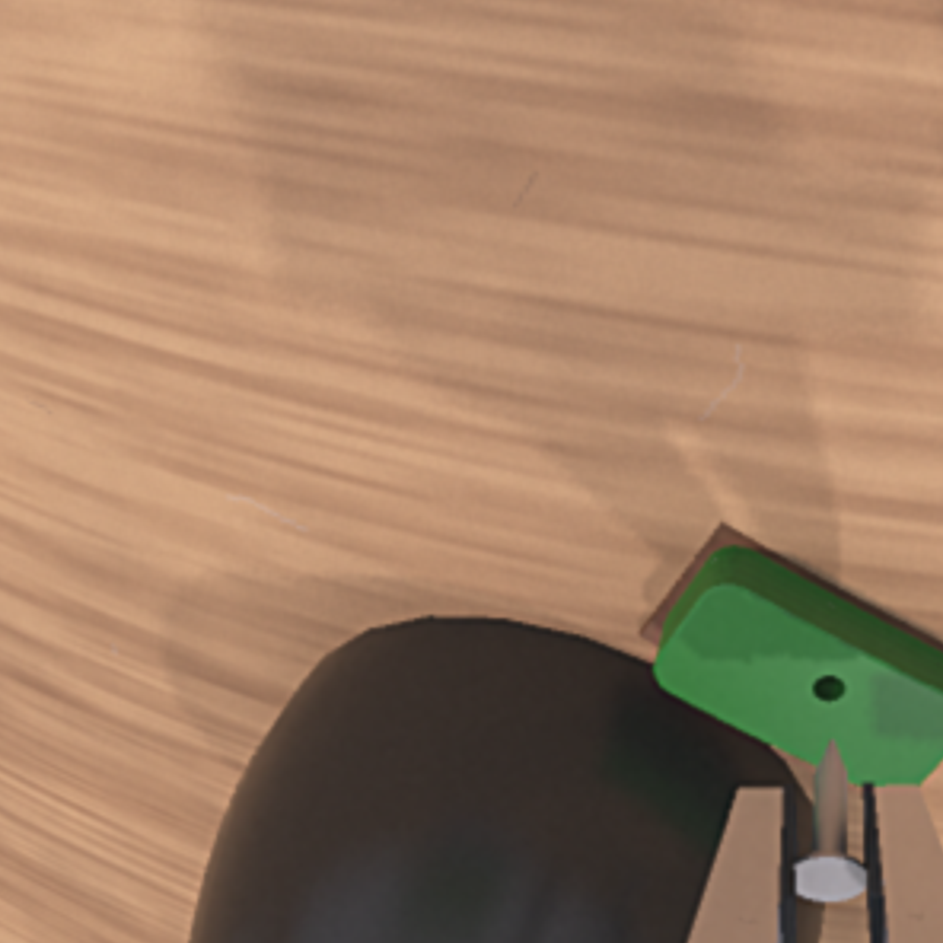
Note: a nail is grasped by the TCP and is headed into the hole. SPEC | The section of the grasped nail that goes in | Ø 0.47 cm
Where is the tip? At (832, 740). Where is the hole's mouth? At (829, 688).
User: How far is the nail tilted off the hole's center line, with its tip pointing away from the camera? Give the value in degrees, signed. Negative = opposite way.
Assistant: -9
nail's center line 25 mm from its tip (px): (828, 870)
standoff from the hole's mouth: 16 mm
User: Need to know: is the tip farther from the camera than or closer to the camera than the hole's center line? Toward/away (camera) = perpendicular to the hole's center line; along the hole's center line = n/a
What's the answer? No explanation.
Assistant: closer
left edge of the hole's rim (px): (812, 688)
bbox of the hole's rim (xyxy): [812, 675, 845, 701]
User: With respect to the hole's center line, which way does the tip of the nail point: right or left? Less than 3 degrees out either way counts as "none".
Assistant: none
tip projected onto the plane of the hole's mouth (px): (831, 681)
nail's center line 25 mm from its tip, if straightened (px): (833, 852)
